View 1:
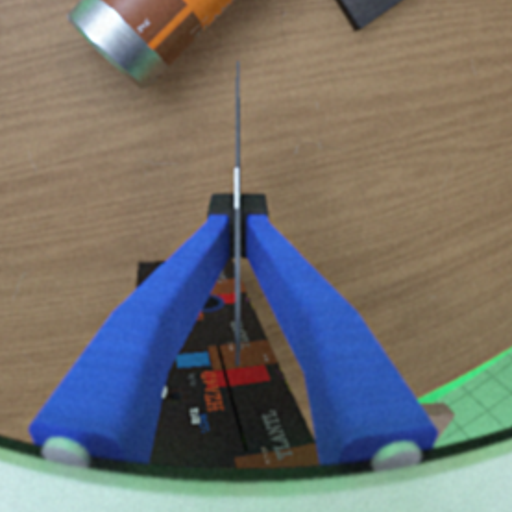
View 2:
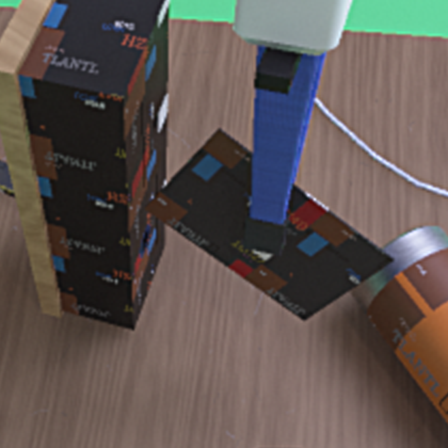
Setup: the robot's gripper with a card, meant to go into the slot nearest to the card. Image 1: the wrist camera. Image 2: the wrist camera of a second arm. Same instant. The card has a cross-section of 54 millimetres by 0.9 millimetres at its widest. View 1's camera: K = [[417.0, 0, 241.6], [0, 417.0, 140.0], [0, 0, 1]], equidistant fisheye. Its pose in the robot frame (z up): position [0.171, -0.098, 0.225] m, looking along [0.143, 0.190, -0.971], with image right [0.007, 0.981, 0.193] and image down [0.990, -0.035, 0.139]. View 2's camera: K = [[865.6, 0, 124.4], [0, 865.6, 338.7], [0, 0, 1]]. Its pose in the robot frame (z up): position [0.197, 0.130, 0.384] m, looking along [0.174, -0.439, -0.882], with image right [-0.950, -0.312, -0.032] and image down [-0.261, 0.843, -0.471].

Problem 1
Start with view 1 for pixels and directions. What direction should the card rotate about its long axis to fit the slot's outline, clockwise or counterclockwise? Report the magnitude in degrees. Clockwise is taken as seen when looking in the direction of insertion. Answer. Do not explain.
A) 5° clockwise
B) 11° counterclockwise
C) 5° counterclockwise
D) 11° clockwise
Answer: B
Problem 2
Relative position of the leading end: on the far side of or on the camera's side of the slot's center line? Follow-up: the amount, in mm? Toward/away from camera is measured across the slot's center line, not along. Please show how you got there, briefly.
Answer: View 1: leading end at x=238, y=351, slot at x=229, y=391
View 2: leading end at x=179, y=170, slot at x=143, y=152
Let g be the gap along the axis, d the offset away from view 1's camera, and s the offset to the right in view 1
s ≈ 3.0 mm
In view 1 it looks 12.8 mm out along the axis: 0.74 g + 0.68 d - 0.01 s = 12.8
In view 2 it looks 15.1 mm out along the axis: 0.98 g + 0.14 d - 0.15 s = 15.1
Solving: g = 15.6 mm, d = 1.9 mm
Final answer: Far side, 1.9 mm
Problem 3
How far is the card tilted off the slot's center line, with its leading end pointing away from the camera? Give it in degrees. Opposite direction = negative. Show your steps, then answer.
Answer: If it were straight, the card would be seen about 53° from end-on
It's seen about 82° from end-on
Its tail end leans 82 - 53 = 29° away from the camera, so its leading end points towards the camera
Final answer: -29
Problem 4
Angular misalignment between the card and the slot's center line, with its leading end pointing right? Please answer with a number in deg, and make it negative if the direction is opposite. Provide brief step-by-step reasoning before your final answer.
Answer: Leading end at x=238, y=351
50 mm back along its center line: x=238, y=198
If it were straight, that would be at x=236, y=200
The difference has a component of 3.3 px right
At about 3.34 px/mm, that's 3.3 / 3.34 = 1.0 mm
Its tail end leans asin(1.0 / 50) = 1° that way, so its leading end points left
Final answer: -1
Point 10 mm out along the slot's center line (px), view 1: x=229, y=368
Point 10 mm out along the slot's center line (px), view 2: x=167, y=158
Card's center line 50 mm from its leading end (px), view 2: x=279, y=242
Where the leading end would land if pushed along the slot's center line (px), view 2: x=140, y=161
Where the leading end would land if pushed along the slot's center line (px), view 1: x=238, y=386
